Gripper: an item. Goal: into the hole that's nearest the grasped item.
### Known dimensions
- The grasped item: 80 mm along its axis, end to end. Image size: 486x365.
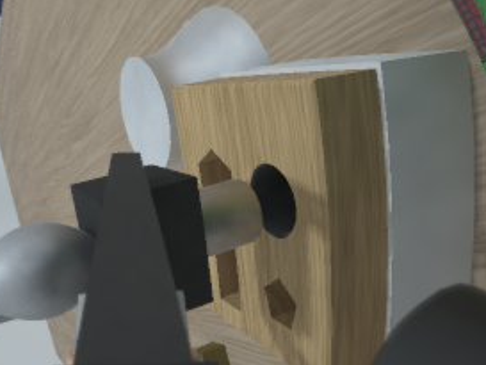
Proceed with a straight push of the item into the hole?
Yes. It's lined up and straight, so slide it straight in.
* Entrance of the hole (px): (272, 201)
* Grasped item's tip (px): (244, 210)
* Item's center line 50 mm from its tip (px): (88, 257)
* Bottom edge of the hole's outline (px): (282, 236)
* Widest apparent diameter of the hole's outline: 73 px
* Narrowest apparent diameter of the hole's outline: 40 px
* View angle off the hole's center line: 56°
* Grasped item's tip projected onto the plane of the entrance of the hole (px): (272, 201)
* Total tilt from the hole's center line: 0°
